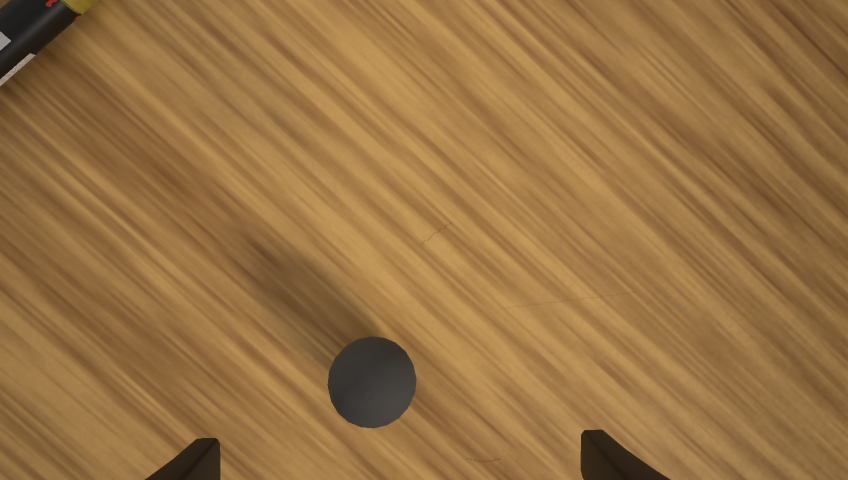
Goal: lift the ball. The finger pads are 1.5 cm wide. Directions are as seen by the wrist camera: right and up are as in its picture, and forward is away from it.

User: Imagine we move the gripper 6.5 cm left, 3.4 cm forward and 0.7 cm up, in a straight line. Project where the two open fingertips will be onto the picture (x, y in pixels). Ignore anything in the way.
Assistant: (73, 398) and (370, 393)

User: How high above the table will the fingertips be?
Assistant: 2.5 cm

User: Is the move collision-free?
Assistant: No
